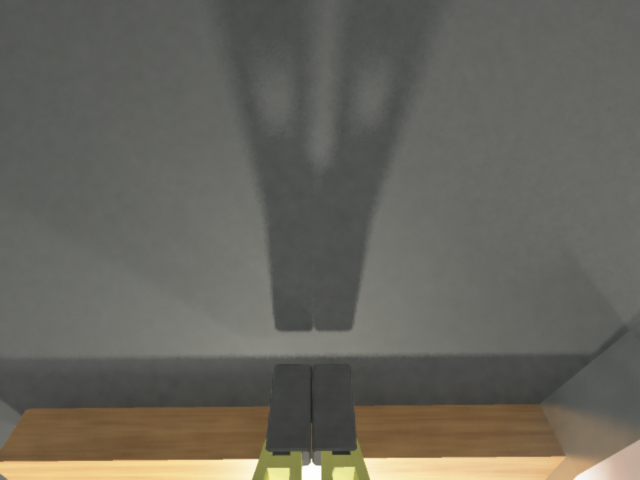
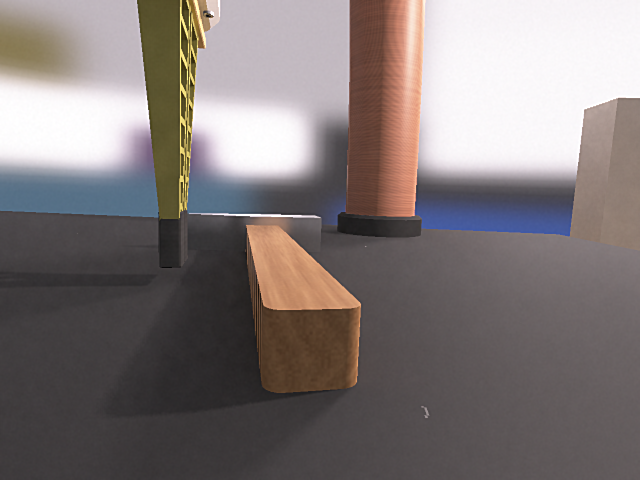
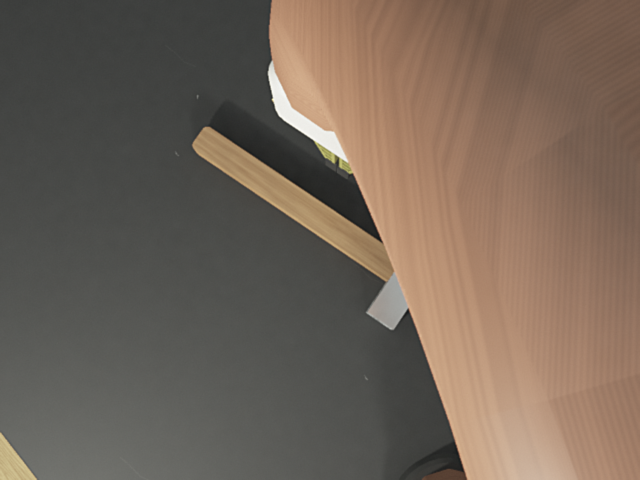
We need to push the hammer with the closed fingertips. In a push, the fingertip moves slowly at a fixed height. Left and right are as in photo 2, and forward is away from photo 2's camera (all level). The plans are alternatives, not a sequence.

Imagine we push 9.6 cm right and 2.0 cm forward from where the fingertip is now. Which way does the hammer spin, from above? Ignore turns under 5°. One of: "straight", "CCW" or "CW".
CCW

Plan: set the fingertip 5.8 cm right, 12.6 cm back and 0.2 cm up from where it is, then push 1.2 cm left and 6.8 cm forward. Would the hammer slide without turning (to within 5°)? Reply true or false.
true

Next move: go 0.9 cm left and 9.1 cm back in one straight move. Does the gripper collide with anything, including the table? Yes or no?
No

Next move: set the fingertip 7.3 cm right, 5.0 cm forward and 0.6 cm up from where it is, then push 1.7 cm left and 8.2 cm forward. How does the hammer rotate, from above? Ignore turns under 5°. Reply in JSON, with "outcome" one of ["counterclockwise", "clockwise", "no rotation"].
{"outcome": "counterclockwise"}

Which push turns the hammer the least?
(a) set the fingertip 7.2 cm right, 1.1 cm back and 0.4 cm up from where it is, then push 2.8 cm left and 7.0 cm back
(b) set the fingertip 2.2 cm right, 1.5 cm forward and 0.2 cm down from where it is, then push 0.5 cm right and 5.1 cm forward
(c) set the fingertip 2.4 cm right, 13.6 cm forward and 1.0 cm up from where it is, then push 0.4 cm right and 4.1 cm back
(c)

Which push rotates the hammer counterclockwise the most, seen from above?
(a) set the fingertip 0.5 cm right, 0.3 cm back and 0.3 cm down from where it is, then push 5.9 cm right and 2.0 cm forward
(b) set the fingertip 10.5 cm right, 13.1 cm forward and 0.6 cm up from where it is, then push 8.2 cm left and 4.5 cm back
(a)

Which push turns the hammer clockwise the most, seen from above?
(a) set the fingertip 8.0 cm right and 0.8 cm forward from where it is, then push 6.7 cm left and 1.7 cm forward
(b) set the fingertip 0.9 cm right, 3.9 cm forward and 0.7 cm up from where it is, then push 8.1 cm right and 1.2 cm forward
(a)

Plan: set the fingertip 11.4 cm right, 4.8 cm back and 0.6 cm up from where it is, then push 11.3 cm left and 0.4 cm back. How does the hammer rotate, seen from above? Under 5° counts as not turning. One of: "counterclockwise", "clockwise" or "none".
clockwise

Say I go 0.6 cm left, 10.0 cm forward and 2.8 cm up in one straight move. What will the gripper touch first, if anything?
Nothing

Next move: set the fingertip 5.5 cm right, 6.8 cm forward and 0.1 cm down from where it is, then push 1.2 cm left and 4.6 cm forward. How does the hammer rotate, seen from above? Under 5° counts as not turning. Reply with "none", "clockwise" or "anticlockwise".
anticlockwise

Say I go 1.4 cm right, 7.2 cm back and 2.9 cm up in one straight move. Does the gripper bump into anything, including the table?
No
